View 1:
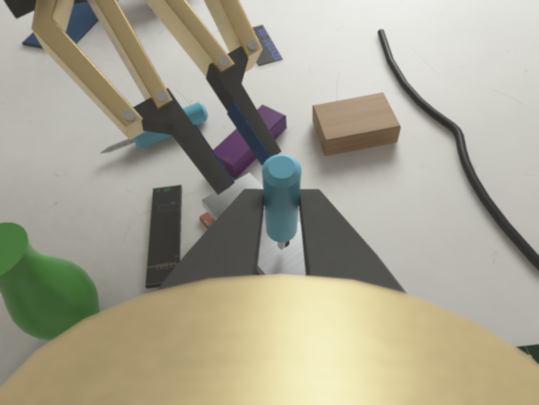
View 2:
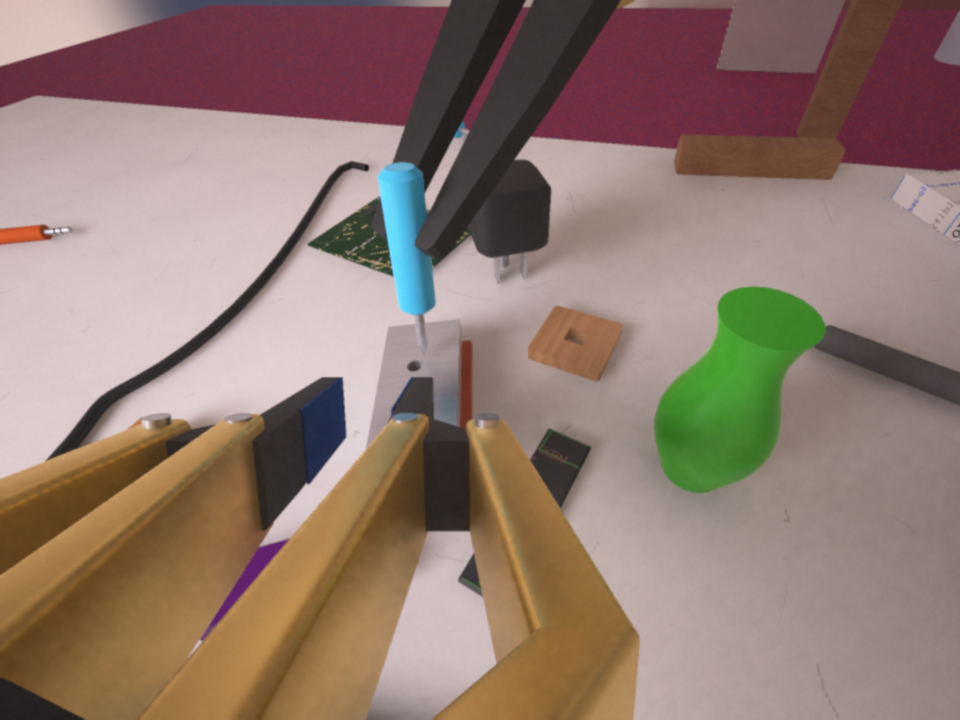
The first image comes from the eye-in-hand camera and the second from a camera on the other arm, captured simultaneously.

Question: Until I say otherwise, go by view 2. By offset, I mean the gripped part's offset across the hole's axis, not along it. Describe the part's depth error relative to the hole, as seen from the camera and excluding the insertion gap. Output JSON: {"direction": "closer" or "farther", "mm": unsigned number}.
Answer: {"direction": "farther", "mm": 1.9}
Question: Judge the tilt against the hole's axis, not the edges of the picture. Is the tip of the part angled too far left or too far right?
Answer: Too far left
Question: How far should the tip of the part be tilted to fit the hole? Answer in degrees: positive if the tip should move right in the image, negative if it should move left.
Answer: +8°
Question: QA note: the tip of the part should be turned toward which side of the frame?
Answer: Right
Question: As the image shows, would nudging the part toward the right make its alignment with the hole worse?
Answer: Yes
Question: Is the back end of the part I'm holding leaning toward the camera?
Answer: No.
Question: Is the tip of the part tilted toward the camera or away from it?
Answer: toward
